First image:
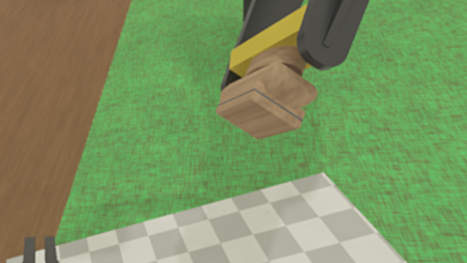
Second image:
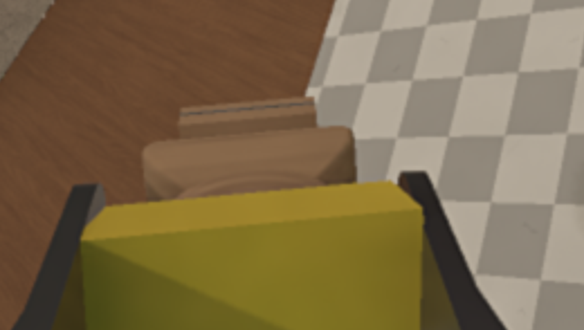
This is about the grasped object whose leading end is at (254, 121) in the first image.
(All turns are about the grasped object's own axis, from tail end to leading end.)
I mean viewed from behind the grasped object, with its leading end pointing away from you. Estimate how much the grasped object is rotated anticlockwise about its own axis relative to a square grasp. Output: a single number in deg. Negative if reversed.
3
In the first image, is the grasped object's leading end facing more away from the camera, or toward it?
Toward
